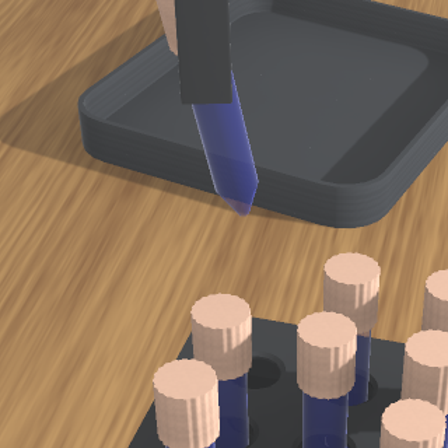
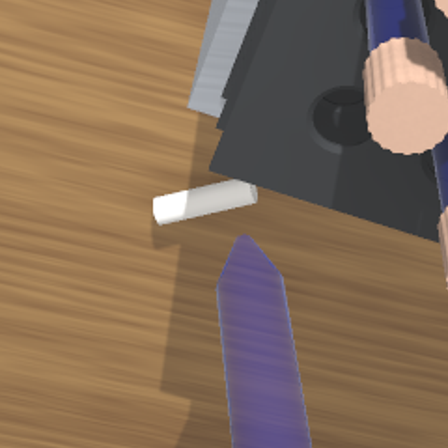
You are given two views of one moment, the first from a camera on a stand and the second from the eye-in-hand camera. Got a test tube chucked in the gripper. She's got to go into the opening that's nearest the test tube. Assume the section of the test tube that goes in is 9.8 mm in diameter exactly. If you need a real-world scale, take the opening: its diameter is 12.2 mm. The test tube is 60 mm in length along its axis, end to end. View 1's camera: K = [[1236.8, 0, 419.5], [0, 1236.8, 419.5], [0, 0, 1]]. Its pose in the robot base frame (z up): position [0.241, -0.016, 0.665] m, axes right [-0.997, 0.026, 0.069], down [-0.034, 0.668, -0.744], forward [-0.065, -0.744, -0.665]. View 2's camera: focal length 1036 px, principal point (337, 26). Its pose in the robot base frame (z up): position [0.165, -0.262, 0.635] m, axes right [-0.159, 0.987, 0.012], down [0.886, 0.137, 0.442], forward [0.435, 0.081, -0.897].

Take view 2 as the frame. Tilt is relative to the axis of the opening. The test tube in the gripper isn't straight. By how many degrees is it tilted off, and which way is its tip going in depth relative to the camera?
9.8°, tip toward the camera
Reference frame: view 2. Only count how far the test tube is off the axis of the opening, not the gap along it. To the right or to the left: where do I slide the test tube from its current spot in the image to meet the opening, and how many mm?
To the right, 16.1 mm
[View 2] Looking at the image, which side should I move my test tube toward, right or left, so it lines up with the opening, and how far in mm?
Right, 16.1 mm
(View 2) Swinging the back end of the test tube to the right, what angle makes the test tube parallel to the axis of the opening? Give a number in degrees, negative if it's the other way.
-9.9
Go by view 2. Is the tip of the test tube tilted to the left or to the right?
The tip is tilted to the left.
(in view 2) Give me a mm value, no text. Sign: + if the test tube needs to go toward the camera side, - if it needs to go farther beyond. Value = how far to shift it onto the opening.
1.3
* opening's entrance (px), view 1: (255, 370)
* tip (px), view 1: (243, 212)
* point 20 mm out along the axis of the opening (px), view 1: (253, 301)
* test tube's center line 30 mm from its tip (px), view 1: (216, 107)
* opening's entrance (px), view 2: (346, 120)
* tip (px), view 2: (243, 240)
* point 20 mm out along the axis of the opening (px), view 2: (348, 185)
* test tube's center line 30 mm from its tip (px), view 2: (267, 416)
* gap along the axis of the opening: 33.3 mm
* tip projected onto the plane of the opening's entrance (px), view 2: (256, 123)
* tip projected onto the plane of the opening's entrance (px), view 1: (247, 328)
